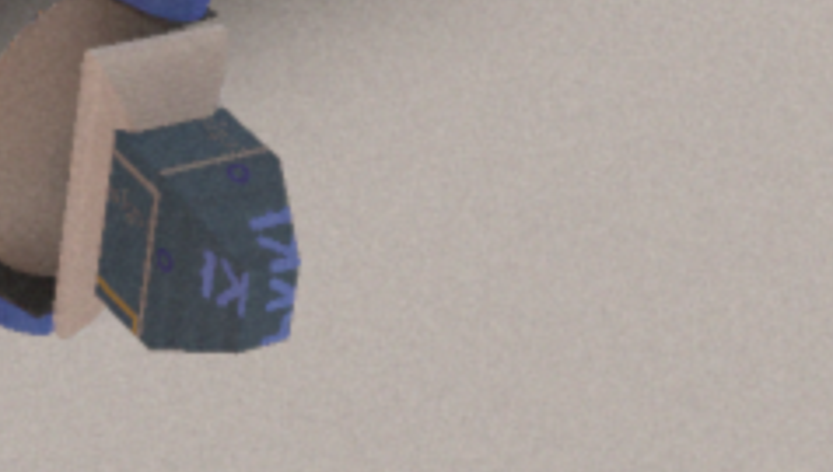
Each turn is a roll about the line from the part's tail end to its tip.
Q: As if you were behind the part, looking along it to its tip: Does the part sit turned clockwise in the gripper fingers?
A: yes
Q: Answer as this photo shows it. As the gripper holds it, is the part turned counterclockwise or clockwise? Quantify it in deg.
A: counterclockwise, 19.2°
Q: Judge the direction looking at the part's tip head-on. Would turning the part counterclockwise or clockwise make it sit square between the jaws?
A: clockwise
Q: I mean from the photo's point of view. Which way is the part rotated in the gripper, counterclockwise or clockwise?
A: counterclockwise
